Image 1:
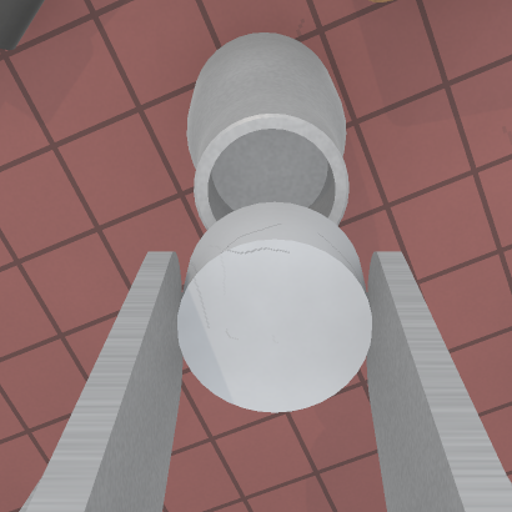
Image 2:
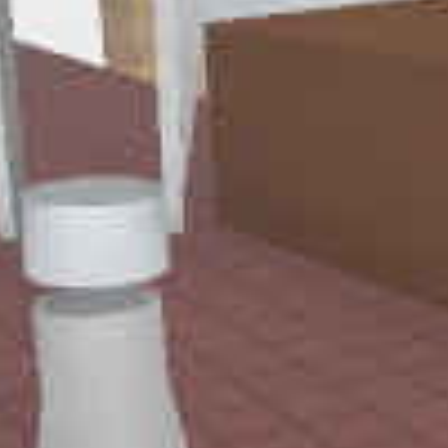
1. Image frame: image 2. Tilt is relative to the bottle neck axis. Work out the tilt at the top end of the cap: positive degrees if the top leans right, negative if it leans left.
+2°

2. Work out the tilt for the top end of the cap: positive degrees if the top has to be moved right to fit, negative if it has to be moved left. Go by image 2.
-2°

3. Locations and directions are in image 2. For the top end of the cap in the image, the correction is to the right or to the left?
left

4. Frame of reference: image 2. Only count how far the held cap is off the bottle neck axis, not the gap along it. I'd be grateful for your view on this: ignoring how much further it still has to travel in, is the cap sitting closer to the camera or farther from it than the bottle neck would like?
farther

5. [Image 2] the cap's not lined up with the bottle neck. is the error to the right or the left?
to the right

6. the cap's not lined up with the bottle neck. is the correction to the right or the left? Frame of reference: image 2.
to the left

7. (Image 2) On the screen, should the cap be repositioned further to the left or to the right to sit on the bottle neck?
It should be repositioned further to the left.
